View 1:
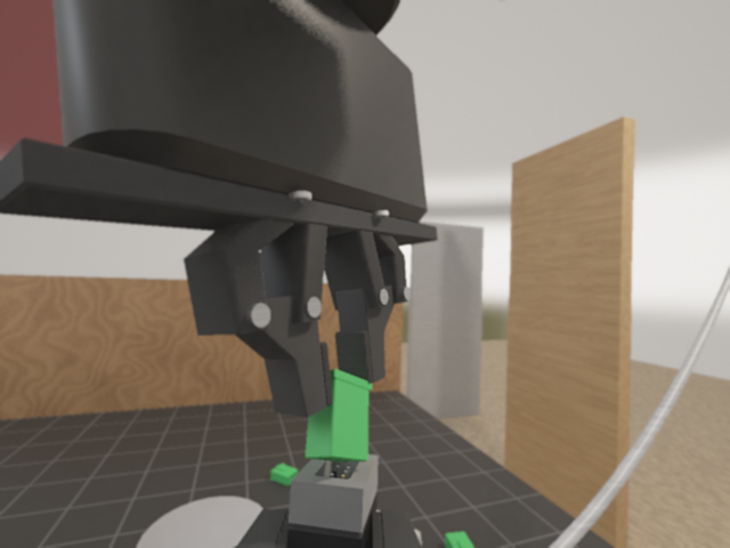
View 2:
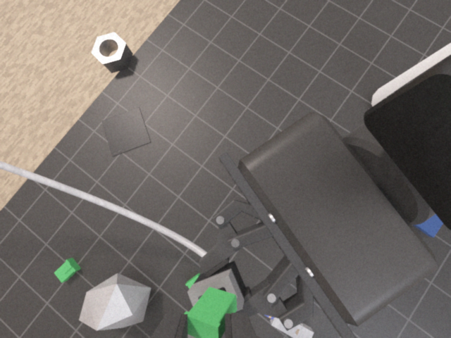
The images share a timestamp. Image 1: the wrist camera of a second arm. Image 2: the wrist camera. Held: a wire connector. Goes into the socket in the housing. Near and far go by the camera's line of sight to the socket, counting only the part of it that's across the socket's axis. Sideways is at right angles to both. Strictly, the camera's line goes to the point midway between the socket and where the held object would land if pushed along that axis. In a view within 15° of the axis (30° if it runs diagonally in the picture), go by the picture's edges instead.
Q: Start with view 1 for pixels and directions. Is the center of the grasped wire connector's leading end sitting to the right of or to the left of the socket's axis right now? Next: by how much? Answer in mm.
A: left, 0.5 mm

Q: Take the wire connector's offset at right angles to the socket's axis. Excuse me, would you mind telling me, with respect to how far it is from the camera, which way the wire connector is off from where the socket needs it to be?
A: Too near the camera

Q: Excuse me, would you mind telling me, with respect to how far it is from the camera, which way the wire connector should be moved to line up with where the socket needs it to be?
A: Farther from the camera

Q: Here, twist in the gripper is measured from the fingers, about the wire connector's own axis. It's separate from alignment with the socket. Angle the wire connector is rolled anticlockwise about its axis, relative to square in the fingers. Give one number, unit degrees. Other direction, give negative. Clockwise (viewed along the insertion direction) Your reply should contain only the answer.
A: 3

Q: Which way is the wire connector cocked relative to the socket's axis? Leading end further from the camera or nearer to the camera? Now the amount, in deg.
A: nearer, 21°

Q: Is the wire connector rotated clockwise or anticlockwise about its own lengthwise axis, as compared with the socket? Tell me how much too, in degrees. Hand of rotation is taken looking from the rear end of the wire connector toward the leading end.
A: clockwise, 25°

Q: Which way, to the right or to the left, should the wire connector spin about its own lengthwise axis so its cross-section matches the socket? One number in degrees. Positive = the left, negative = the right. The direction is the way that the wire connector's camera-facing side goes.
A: -25
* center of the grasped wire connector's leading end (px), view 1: (337, 460)
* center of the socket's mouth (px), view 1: (339, 466)
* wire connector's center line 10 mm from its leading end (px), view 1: (339, 416)
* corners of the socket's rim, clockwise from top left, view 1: (330, 455), (361, 458), (349, 479), (313, 475)
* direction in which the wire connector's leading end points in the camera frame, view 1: [-0.01, 0.86, -0.51]
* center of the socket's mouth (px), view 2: (214, 300)
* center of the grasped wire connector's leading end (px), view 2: (222, 298)
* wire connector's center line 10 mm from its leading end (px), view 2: (212, 313)
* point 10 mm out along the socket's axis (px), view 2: (209, 311)
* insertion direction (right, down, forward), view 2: [0.17, 0.07, 0.98]
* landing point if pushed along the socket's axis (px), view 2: (224, 294)
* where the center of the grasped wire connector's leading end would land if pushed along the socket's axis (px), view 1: (336, 475)
